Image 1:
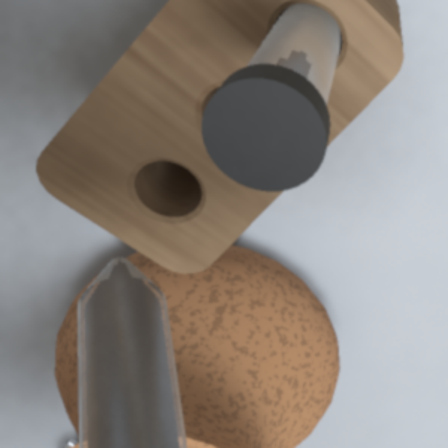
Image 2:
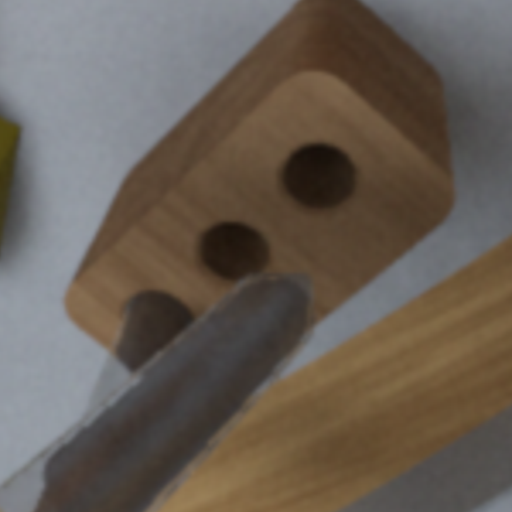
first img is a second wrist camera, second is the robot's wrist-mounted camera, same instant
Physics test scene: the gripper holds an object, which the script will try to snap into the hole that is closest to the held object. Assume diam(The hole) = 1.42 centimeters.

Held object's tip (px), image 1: (120, 264)
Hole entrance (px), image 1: (167, 191)
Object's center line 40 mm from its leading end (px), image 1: (132, 426)
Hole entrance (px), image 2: (319, 179)
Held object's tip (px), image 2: (303, 282)
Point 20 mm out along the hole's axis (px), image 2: (310, 236)
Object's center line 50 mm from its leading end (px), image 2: (142, 442)
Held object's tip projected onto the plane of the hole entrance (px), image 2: (318, 179)
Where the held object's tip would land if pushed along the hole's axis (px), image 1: (167, 191)
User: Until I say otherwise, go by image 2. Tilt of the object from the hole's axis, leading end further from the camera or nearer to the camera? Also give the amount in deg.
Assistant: Further, 8.0°
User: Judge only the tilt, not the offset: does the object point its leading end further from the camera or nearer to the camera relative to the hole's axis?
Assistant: Further
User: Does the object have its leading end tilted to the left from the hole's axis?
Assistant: No
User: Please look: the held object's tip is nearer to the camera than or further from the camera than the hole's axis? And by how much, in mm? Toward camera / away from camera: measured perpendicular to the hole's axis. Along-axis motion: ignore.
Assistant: 0.0 mm
